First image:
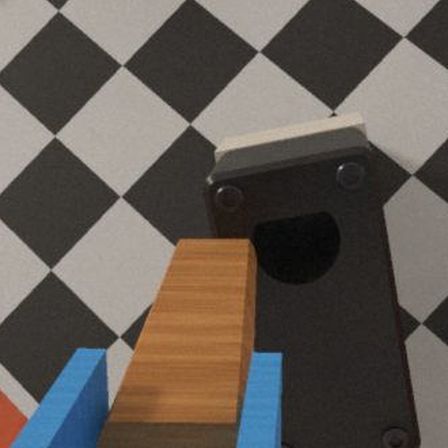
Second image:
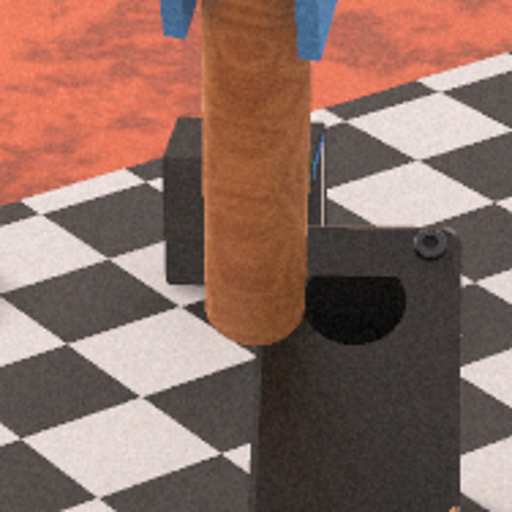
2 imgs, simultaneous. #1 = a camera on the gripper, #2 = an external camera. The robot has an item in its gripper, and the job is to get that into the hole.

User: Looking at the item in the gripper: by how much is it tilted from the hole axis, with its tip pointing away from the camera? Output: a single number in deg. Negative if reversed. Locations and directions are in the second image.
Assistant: 0

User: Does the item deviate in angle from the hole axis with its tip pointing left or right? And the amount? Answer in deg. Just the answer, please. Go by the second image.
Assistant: 3° left

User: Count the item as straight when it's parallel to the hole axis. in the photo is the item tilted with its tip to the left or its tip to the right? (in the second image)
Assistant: left

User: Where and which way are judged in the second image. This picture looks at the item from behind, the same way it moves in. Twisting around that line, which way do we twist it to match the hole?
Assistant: Counterclockwise.
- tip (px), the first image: [214, 262]
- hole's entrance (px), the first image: [296, 242]
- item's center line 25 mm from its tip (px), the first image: [207, 294]
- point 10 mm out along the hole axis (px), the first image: [295, 253]
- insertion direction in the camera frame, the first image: [0.11, -0.28, 0.95]
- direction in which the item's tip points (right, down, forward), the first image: [0.06, -0.28, 0.96]
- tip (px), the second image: [254, 303]
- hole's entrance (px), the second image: [354, 301]
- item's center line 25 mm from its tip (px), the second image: [255, 222]
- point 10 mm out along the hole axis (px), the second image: [353, 269]
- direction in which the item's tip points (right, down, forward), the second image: [0.01, 0.53, 0.84]
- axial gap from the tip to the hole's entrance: 0.06 cm
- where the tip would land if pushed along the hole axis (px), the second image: [255, 305]
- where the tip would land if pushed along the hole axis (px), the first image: [214, 261]

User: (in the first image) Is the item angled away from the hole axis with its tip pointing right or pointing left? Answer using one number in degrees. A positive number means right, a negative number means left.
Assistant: -3

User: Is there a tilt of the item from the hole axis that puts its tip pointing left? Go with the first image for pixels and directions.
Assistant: yes
